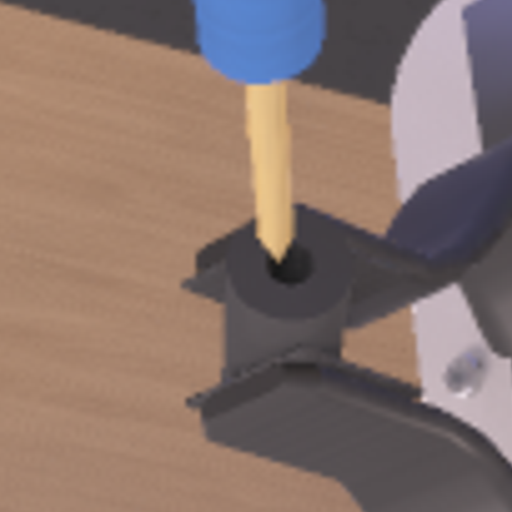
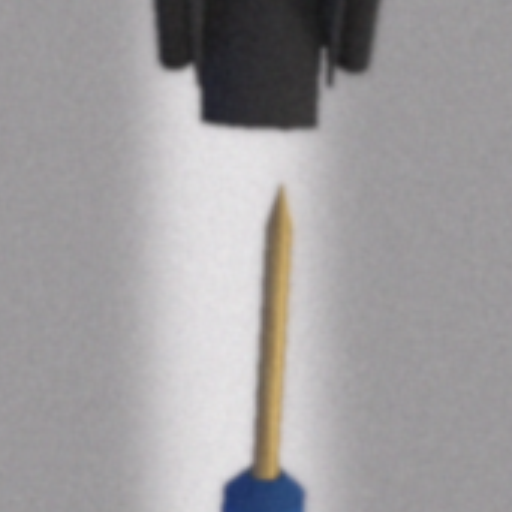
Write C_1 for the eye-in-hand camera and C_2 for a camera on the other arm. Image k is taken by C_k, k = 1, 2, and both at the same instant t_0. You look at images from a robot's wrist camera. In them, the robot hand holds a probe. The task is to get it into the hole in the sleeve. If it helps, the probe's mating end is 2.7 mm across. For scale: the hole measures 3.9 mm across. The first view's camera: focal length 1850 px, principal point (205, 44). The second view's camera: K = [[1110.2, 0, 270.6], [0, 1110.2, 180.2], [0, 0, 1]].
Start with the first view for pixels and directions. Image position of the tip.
(278, 257)
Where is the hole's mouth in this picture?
(290, 263)
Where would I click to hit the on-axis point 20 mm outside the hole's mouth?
(302, 127)
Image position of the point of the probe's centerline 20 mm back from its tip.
(267, 116)
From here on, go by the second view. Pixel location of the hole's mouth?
(258, 124)
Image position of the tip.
(281, 182)
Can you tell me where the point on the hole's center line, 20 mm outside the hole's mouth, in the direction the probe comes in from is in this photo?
(247, 349)
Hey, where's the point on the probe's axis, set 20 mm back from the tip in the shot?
(269, 394)
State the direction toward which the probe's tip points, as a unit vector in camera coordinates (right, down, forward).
[0.05, -0.97, -0.23]
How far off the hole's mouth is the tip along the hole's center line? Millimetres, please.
5 mm
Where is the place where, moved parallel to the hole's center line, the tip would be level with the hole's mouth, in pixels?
(284, 124)
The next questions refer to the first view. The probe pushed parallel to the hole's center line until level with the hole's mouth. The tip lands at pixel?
(275, 289)
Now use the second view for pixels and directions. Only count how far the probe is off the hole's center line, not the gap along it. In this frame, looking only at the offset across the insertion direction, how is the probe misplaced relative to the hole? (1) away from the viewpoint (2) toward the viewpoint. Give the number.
1
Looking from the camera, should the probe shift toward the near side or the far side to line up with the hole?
Near side
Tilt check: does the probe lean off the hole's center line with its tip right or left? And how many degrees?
0°
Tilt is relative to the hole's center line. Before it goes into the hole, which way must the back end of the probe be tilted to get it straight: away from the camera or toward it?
The back end must be tilted 4° toward the camera.
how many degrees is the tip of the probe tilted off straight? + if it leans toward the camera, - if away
+4°
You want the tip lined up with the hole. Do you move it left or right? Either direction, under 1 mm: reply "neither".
left
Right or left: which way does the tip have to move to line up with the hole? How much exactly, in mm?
left, 2 mm
